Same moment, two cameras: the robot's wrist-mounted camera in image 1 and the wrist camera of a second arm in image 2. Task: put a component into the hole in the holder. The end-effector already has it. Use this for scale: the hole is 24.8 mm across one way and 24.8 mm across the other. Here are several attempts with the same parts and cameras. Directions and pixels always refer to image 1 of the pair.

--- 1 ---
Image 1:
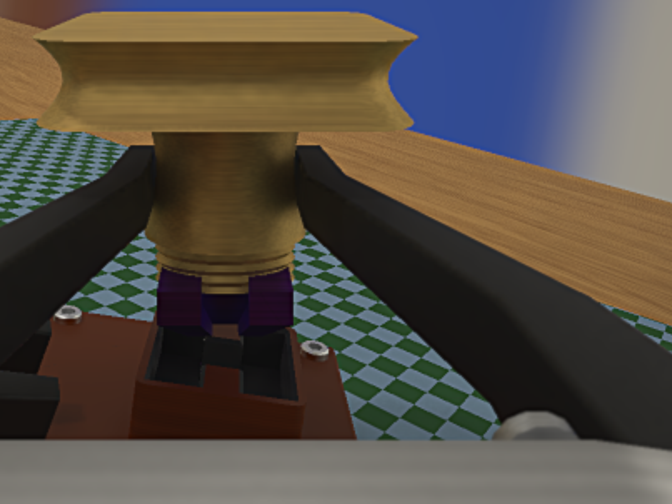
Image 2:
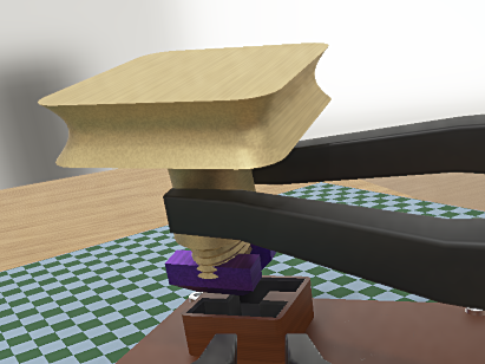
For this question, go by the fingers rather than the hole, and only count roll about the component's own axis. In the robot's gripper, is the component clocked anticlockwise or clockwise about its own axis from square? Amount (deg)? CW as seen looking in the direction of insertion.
0°
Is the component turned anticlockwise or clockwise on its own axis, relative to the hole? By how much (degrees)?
anticlockwise, 2°
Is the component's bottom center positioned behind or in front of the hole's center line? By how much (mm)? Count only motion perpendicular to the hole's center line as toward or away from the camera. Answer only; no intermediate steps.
behind, 5 mm
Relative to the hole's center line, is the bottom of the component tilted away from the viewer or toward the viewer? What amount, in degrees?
away, 4°

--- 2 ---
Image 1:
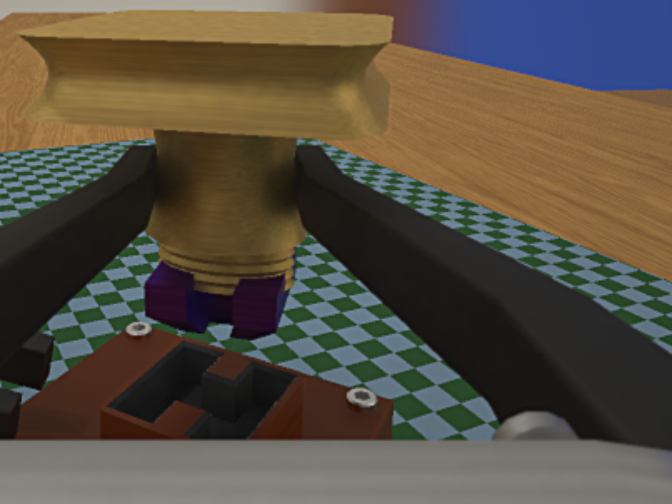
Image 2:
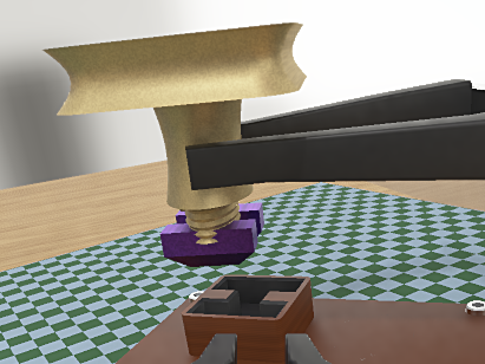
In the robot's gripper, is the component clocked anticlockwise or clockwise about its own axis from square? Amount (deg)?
clockwise, 14°
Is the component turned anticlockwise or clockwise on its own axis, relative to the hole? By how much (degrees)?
anticlockwise, 14°
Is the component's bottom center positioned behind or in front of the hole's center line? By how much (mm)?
behind, 6 mm
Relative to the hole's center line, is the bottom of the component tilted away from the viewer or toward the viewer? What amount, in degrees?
away, 1°
